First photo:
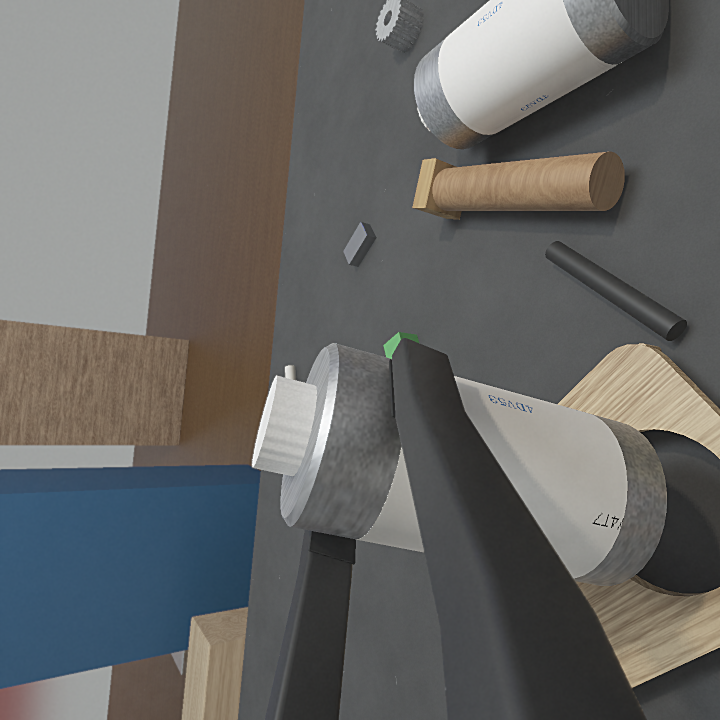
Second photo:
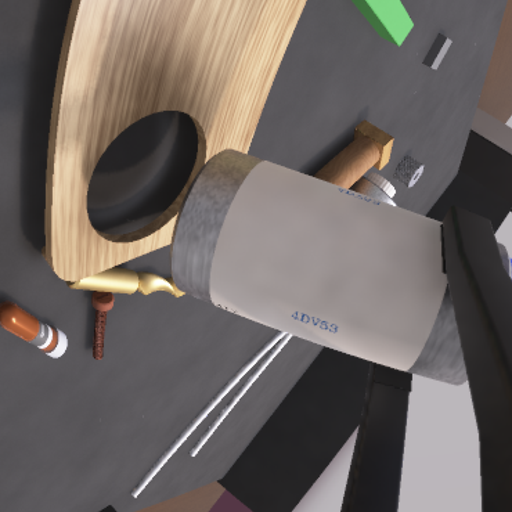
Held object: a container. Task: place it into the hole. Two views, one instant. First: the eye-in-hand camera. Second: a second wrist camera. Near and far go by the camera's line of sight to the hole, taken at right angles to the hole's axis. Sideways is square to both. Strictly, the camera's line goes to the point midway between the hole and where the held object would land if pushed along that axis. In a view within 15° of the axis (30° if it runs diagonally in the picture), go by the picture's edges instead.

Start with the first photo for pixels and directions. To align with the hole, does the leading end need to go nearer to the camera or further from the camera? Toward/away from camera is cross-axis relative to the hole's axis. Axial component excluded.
Nearer
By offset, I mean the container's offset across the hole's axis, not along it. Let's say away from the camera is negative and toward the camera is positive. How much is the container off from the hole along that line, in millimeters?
-1 mm
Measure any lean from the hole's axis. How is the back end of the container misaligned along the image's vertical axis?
Tilted up
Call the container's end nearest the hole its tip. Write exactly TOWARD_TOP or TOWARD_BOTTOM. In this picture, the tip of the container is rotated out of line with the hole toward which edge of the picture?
TOWARD_BOTTOM
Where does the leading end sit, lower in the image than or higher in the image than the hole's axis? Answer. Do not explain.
Higher
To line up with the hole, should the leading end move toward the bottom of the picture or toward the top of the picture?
Down
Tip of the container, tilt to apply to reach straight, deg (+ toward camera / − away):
-15°
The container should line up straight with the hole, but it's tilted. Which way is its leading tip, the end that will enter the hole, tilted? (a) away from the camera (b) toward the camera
b
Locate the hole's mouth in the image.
[657, 509]
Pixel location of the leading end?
[605, 500]
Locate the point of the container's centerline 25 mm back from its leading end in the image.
[543, 486]
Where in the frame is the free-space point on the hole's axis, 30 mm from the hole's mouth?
[611, 515]
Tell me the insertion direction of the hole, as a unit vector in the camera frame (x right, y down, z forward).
[0.84, 0.09, 0.54]
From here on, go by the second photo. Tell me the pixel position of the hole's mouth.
[150, 180]
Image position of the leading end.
[204, 219]
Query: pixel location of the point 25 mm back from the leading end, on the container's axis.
[264, 242]
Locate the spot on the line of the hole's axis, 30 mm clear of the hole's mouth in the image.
[196, 222]
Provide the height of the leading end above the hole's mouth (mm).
29
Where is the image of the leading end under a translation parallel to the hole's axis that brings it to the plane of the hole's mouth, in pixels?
[159, 179]
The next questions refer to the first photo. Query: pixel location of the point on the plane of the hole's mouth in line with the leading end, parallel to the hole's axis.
[649, 496]
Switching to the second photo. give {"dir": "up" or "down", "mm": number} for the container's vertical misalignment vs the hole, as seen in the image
{"dir": "up", "mm": 3}
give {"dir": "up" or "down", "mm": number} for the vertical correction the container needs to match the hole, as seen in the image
{"dir": "down", "mm": 3}
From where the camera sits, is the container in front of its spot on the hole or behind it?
behind
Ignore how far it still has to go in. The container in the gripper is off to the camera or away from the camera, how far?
Away from the camera, 4 mm.
